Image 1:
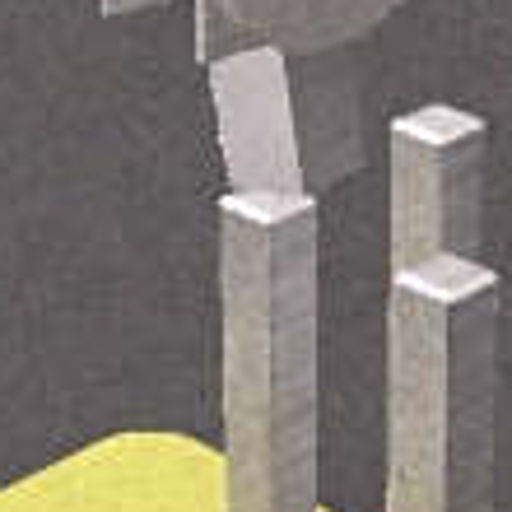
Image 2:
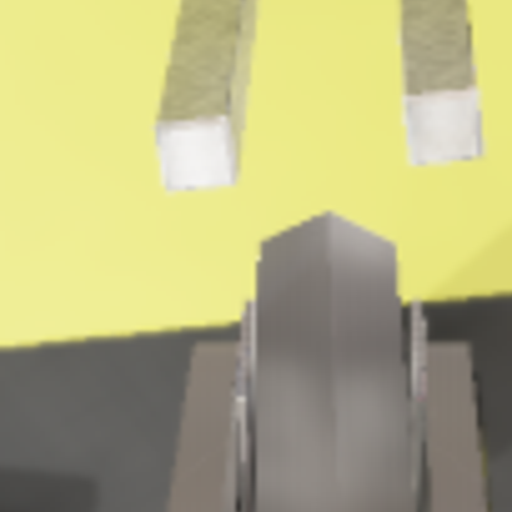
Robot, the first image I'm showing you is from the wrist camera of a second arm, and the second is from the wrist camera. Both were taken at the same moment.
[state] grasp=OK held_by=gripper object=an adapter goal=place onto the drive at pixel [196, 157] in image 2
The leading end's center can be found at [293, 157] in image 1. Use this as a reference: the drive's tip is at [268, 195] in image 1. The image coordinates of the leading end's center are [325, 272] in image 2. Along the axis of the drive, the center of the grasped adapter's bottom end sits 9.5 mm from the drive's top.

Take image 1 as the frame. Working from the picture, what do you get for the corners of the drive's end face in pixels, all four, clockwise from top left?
[226, 196], [268, 177], [310, 195], [268, 214]
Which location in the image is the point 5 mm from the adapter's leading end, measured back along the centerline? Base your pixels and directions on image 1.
[286, 107]
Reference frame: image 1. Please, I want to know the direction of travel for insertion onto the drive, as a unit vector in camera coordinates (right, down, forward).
[0.05, 0.90, 0.43]
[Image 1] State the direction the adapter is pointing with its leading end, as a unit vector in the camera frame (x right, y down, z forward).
[0.18, 0.82, 0.54]
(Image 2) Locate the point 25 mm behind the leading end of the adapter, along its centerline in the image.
[332, 480]
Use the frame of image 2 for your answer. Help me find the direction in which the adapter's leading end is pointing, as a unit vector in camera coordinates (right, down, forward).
[-0.04, -0.66, 0.75]
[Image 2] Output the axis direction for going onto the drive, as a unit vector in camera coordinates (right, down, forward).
[-0.01, -0.52, 0.85]
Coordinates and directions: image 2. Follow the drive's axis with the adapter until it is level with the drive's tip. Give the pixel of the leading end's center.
[327, 221]
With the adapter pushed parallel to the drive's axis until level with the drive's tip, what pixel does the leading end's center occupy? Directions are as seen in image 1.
[294, 259]
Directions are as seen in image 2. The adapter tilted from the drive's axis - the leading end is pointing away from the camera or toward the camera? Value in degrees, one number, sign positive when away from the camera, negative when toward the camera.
-10
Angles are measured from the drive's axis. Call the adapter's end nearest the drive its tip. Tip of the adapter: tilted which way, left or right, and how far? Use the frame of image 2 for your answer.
3° to the left
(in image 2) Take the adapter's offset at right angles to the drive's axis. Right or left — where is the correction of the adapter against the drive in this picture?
Left
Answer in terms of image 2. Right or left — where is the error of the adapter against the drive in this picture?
Right
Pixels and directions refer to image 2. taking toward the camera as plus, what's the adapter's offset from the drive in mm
-4.7 mm
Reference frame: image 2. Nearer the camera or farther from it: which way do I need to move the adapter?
Nearer the camera.
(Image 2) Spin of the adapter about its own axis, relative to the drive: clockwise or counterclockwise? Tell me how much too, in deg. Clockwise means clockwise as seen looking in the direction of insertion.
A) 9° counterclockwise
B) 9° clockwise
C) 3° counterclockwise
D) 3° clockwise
B
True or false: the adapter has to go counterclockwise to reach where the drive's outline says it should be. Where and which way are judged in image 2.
True.
